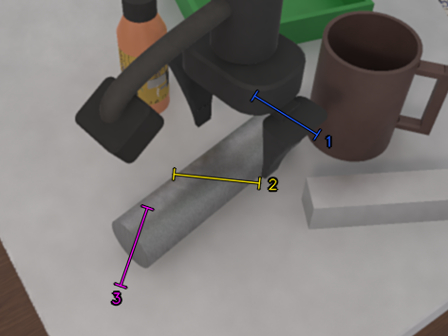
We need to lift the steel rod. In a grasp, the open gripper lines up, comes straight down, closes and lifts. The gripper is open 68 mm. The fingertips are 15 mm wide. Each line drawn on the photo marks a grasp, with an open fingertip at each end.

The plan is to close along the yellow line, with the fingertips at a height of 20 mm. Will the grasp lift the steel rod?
No
